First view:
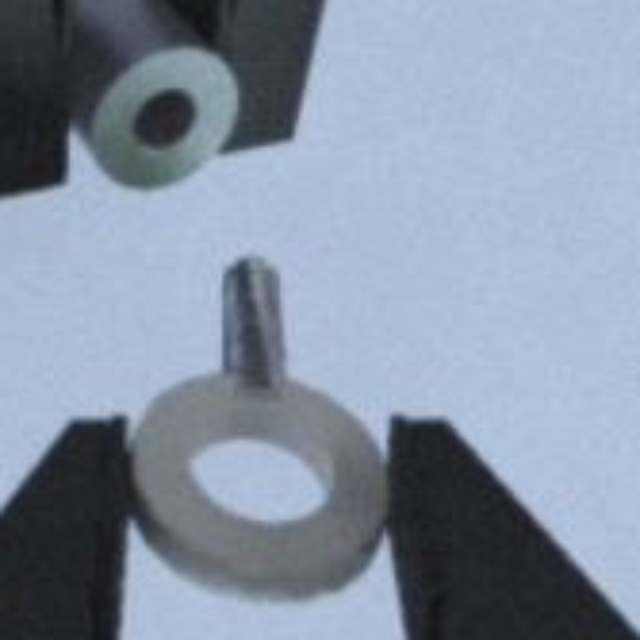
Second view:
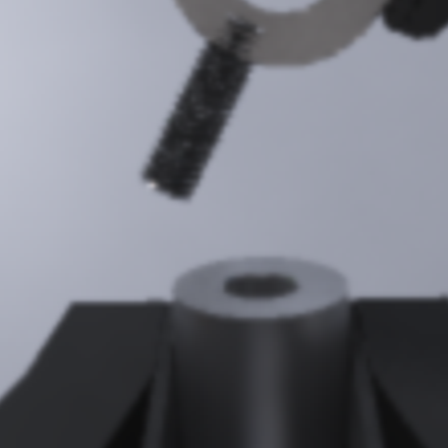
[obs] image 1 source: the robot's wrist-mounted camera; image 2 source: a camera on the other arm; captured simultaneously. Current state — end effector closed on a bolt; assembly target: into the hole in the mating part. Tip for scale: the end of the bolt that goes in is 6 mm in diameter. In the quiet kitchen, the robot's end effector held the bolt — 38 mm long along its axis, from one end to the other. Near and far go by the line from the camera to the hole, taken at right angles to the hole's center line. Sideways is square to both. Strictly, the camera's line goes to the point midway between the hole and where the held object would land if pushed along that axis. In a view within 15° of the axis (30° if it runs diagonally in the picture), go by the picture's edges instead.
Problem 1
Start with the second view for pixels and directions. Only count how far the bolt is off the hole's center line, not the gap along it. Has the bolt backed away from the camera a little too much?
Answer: Yes

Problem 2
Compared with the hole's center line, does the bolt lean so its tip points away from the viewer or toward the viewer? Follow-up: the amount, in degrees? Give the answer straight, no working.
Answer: toward, 1°

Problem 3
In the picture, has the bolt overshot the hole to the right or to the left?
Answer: It has overshot to the left.

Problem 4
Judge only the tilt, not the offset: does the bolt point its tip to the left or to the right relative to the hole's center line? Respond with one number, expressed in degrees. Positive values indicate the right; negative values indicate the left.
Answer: -27

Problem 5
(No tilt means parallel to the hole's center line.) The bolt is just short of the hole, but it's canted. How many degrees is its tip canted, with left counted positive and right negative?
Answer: +27°
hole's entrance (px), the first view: (166, 120)
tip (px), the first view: (250, 278)
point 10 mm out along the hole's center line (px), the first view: (214, 177)
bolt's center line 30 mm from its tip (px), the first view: (259, 513)
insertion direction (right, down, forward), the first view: [-0.45, -0.41, 0.79]
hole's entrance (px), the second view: (260, 285)
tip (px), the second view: (164, 188)
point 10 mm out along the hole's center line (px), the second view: (258, 174)
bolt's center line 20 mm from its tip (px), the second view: (253, 7)
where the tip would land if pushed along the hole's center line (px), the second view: (165, 224)
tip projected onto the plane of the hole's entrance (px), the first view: (233, 257)

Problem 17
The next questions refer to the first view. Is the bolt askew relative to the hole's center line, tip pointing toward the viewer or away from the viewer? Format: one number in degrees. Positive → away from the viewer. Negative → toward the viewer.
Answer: +15

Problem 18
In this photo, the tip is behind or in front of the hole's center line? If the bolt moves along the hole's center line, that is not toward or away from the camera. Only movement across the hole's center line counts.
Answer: behind
